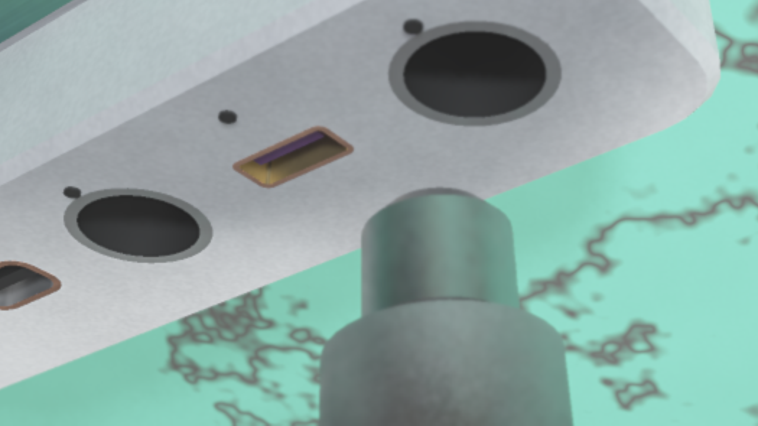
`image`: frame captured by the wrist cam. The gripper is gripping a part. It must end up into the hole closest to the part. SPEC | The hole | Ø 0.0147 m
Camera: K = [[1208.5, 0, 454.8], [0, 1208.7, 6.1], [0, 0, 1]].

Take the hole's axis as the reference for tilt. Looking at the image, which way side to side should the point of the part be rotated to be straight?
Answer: Right
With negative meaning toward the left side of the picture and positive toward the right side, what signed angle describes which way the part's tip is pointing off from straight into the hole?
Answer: -3°
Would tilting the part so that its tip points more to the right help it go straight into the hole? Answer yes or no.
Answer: yes
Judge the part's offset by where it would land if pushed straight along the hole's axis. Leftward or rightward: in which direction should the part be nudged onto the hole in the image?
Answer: Rightward
